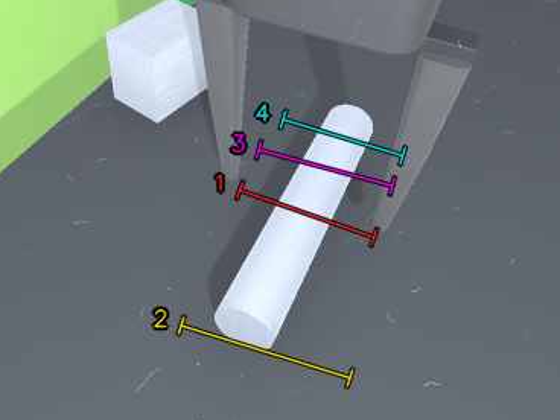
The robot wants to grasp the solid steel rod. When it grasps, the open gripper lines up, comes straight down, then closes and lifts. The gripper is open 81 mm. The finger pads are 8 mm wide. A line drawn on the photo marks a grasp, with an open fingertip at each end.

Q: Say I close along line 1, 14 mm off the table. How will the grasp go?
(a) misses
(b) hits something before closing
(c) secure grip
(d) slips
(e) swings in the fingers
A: c
